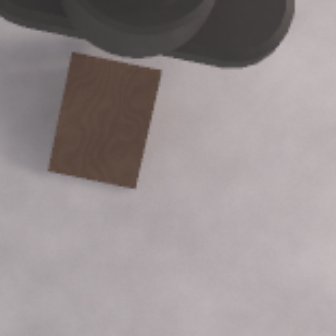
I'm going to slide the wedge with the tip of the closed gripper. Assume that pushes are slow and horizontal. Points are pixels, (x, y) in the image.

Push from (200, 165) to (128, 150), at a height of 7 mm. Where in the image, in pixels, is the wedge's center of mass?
(106, 107)

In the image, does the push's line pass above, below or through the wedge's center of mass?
Below it

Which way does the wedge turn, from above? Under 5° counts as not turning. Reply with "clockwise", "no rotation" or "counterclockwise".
clockwise
